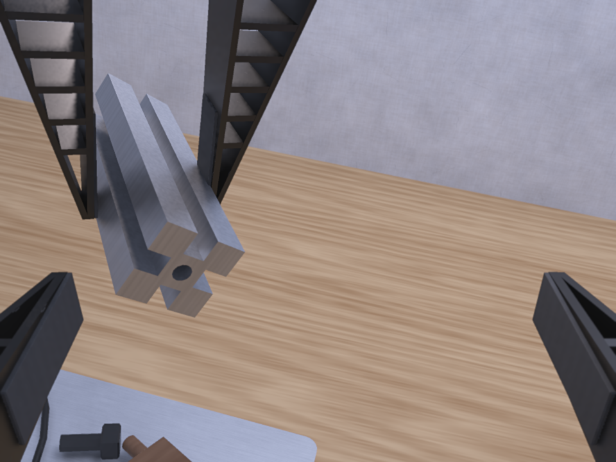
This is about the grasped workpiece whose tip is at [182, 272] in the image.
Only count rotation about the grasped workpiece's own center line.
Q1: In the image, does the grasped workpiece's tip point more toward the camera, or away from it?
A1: Toward
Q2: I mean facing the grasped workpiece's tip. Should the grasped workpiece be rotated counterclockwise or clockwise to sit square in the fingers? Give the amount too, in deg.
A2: Counterclockwise, 29.7°
